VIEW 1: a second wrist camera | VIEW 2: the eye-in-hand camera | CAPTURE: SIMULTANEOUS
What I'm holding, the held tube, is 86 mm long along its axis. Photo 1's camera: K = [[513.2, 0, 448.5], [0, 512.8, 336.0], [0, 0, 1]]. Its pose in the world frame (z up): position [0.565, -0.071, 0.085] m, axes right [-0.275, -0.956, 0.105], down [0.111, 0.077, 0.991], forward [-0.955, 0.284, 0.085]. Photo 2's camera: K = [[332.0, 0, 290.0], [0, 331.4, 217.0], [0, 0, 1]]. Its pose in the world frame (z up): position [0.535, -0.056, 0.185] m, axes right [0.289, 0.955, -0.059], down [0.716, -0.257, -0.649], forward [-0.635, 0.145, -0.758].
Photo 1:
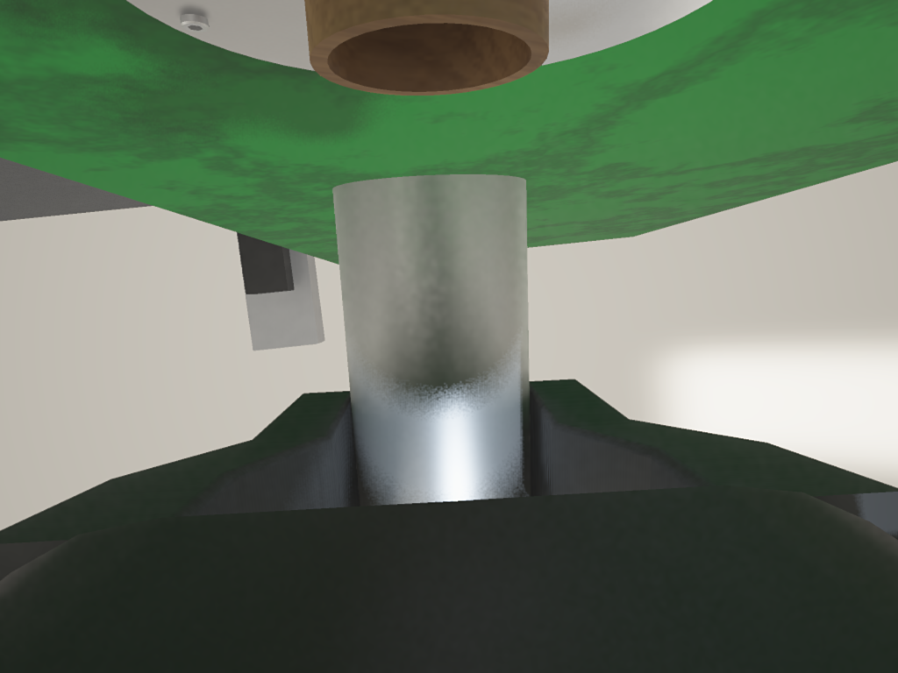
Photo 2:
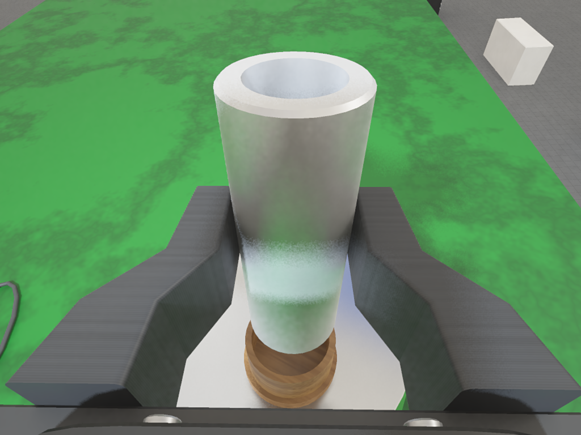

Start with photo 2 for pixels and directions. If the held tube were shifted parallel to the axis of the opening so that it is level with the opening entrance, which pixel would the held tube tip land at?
[292, 336]
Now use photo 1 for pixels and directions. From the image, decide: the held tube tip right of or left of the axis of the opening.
Left
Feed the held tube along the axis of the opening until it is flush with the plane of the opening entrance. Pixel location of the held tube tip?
[423, 63]
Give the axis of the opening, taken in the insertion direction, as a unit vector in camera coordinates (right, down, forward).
[-0.04, -0.98, -0.19]
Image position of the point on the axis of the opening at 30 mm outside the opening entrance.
[438, 253]
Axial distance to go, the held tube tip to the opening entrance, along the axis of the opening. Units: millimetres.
18.9 mm
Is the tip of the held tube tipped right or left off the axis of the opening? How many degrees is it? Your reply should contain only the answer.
0°
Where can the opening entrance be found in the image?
[430, 64]
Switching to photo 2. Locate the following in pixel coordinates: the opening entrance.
[290, 335]
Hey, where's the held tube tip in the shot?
[293, 312]
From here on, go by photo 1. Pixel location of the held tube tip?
[429, 186]
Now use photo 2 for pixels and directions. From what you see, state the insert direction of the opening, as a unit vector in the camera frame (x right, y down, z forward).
[0.00, 0.73, 0.68]
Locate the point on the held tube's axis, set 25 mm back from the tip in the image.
[293, 270]
